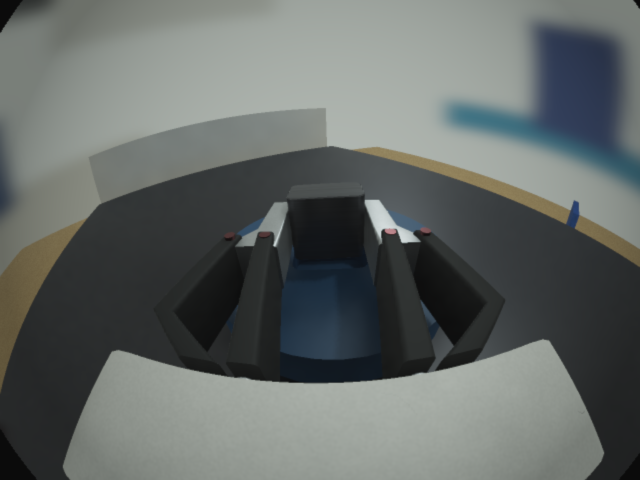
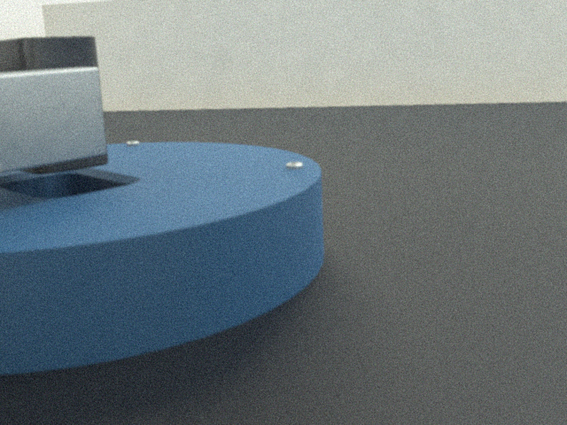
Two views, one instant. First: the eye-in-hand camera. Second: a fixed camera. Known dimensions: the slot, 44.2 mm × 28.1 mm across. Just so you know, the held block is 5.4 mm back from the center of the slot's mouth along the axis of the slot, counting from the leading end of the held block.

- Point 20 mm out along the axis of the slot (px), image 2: [52, 112]
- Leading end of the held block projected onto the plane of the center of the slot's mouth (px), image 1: [329, 255]
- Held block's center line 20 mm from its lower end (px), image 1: [327, 216]
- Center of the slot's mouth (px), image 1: [330, 252]
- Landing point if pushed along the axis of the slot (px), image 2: [49, 182]
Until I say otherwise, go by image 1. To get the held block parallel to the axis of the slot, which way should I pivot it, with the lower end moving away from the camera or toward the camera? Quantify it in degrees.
Away, 1°
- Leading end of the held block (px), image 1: [328, 248]
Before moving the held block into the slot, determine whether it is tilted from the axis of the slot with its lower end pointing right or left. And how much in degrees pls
Right, 1°
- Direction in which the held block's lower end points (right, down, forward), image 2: [0.05, 0.97, 0.22]
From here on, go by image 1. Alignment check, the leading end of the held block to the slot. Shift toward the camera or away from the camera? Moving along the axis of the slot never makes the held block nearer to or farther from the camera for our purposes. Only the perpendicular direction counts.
Away
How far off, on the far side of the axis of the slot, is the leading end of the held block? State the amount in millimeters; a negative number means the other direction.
-3
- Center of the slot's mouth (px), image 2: [61, 180]
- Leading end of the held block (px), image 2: [47, 164]
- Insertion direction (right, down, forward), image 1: [0.03, 0.87, 0.49]
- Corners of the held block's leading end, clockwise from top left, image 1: [298, 240], [358, 237], [363, 257], [294, 260]
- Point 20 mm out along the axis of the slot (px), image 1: [329, 222]
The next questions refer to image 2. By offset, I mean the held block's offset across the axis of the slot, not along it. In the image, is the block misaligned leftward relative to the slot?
Yes
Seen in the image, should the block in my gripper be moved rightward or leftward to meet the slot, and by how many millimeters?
Rightward, 3 mm
